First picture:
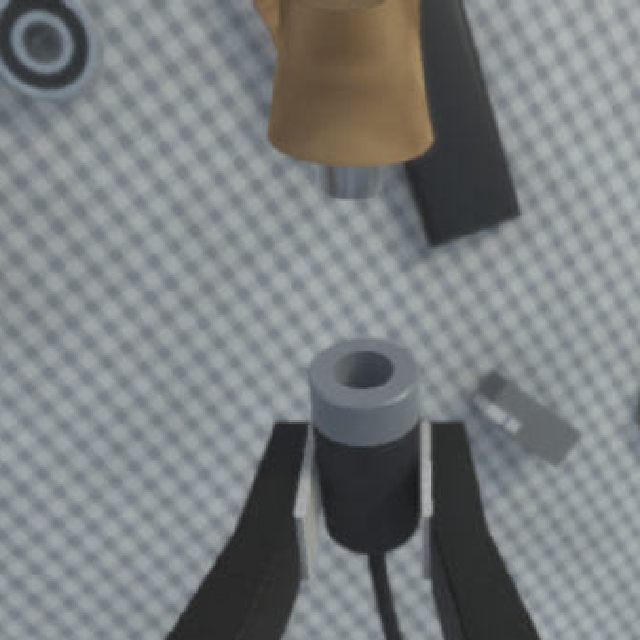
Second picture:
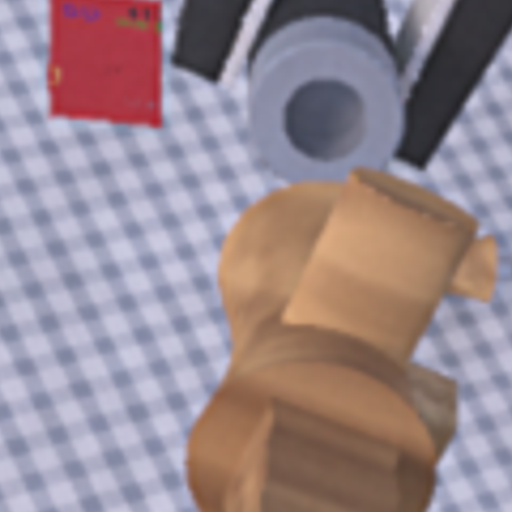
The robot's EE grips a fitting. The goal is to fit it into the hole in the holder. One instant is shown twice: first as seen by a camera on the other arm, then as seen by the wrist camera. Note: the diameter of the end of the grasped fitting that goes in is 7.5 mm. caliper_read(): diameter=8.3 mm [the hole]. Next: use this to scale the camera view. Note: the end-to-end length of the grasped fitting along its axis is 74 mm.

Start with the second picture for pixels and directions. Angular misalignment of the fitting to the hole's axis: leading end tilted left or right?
right
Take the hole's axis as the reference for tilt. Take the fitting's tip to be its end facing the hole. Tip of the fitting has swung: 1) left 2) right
2
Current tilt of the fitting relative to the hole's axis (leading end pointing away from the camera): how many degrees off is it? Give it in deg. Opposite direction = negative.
-2.3
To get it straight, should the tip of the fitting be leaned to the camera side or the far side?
Lean it 2.3° to the far side.
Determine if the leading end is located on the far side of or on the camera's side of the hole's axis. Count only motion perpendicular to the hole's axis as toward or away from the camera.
far side
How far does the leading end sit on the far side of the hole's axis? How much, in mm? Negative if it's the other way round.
+2.0
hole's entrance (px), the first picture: (363, 369)
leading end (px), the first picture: (350, 187)
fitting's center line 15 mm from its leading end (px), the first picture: (349, 49)
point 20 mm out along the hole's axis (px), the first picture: (356, 236)
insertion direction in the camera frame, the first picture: [-0.01, 0.72, 0.70]
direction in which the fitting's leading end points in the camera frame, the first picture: [-0.05, 0.76, 0.65]
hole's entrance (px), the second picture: (325, 120)
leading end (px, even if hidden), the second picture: (329, 248)
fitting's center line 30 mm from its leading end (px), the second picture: (314, 432)
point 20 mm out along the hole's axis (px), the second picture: (331, 202)
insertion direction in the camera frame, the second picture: [-0.07, -0.60, 0.80]
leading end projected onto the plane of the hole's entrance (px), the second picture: (321, 140)
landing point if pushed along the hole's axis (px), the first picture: (361, 360)
